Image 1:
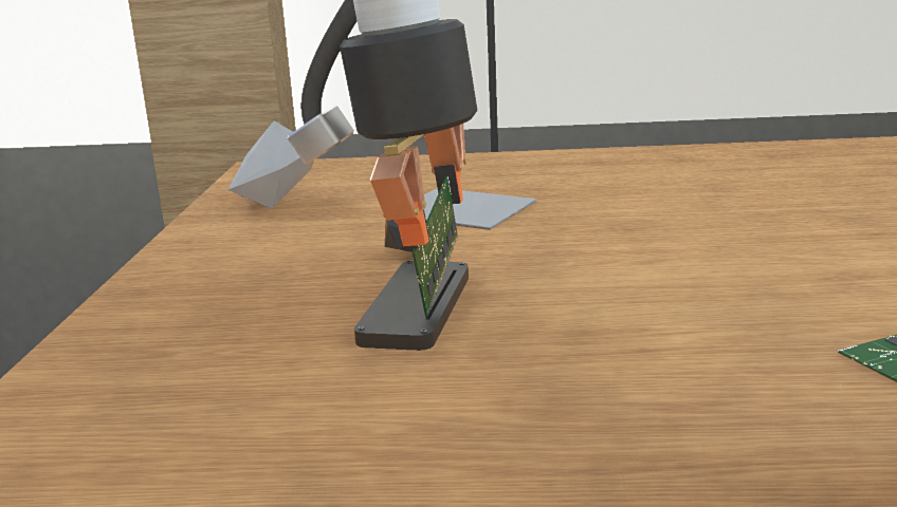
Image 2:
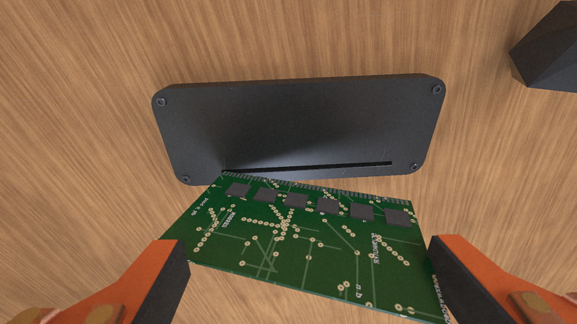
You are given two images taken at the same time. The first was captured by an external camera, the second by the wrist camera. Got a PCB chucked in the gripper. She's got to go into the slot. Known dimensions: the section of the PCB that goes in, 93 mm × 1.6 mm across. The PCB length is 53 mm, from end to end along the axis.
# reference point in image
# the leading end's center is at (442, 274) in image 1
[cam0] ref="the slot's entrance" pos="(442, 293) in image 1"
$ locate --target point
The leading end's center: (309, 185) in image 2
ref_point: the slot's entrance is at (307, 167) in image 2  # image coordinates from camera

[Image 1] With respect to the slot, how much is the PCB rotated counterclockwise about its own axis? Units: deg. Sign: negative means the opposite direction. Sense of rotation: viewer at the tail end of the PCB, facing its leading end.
-2.8
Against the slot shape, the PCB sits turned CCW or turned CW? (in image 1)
CW
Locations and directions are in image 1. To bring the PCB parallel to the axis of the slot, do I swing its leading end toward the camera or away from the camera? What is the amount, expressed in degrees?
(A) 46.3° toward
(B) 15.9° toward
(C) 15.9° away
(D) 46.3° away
B
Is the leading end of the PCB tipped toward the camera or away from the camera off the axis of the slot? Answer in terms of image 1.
away
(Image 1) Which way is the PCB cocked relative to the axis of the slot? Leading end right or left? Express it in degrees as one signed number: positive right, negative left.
6.0
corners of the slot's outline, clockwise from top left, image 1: (453, 270), (456, 270), (429, 318), (425, 318)
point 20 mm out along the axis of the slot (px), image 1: (440, 267)
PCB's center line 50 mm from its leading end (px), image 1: (431, 216)
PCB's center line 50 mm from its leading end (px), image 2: (282, 274)
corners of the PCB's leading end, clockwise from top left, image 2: (228, 171), (405, 199), (404, 202), (228, 173)
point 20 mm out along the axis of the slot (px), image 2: (312, 190)
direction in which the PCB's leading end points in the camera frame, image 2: [0.25, -0.47, 0.85]
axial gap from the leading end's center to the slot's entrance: 15 mm
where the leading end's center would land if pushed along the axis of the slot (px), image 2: (306, 169)
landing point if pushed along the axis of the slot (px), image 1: (443, 293)
